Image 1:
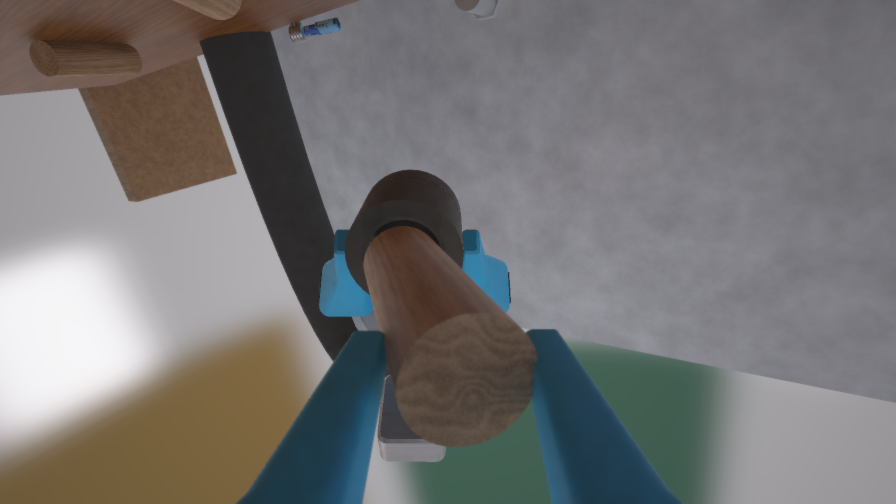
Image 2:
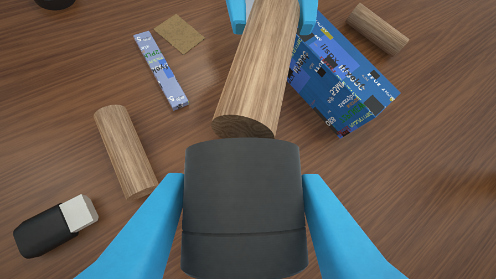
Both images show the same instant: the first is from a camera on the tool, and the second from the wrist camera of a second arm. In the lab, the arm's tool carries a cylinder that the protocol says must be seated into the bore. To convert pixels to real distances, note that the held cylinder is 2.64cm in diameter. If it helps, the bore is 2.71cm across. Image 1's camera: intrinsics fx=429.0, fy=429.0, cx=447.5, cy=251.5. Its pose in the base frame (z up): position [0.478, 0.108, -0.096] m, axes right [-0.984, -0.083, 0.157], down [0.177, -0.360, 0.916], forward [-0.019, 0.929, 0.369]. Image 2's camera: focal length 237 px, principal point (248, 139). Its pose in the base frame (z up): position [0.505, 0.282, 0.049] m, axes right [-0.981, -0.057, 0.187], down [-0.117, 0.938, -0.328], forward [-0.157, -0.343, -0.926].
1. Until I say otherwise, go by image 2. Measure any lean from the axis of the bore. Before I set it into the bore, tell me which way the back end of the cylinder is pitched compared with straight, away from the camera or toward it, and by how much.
Away from the camera by 12°
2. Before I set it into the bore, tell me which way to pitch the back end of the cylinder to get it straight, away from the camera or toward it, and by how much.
Toward the camera by 12°
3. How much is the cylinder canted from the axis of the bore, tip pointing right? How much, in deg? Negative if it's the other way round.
-15
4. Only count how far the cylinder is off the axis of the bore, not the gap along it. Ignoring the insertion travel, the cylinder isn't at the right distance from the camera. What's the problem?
It's too far from the camera.
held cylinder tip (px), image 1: (402, 263)
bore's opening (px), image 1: (404, 256)
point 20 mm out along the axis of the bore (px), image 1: (398, 284)
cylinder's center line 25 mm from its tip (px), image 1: (415, 286)
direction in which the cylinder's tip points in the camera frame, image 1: [-0.25, -0.25, 0.94]
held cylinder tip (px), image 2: (242, 133)
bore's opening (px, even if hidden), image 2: (242, 152)
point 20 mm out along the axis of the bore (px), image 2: (241, 105)
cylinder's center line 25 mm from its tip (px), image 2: (255, 86)
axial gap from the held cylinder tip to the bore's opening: 0.81 cm
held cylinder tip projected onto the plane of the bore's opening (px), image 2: (242, 153)
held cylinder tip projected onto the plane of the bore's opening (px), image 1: (404, 253)
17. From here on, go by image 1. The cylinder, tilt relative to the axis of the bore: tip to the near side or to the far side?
far side
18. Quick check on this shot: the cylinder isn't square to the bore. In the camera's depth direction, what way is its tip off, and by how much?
Away from the camera, 15°
